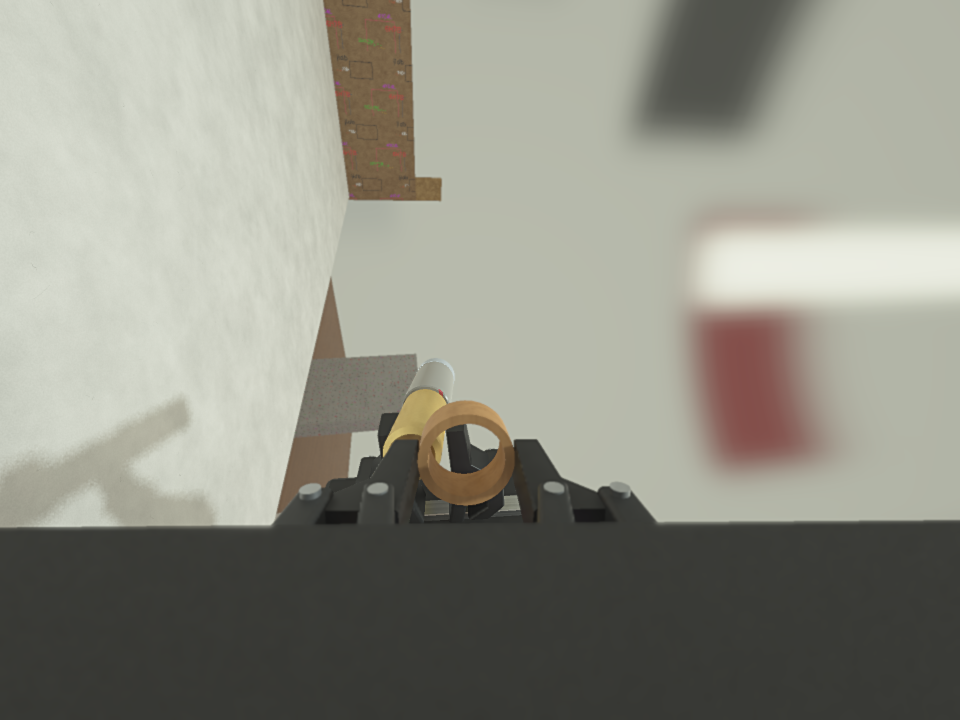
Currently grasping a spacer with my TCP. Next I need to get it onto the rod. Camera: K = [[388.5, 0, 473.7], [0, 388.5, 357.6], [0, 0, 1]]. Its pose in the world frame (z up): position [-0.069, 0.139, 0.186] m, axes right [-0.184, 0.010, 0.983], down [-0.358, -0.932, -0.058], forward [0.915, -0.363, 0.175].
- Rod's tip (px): [411, 456]
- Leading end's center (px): [464, 441]
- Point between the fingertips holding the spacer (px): [466, 458]
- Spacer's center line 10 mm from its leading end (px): [466, 454]
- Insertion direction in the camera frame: [-0.02, -0.21, 0.98]
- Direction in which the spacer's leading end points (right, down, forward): [-0.06, -0.18, 0.98]
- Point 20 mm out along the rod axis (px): [402, 486]
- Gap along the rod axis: 2 mm
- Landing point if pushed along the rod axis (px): [464, 439]
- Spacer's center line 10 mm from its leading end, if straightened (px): [464, 455]

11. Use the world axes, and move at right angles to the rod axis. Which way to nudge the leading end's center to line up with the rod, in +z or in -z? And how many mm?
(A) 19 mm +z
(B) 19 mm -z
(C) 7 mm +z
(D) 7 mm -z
B

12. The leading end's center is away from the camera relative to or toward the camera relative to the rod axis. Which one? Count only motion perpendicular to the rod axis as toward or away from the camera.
Toward

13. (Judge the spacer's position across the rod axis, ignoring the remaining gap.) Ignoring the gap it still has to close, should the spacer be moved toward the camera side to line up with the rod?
No

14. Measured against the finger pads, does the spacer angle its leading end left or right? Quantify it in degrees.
2.4 degrees left

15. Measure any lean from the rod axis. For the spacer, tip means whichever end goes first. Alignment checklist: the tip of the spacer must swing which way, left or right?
right

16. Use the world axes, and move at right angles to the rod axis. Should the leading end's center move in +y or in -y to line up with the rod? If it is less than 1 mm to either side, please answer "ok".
-y

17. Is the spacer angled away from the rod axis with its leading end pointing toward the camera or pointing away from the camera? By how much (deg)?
1.7 degrees away

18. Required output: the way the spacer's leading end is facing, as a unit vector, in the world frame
[0.98, -0.18, 0.12]

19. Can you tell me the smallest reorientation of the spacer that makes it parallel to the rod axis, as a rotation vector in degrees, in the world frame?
[-1, -2, 1]
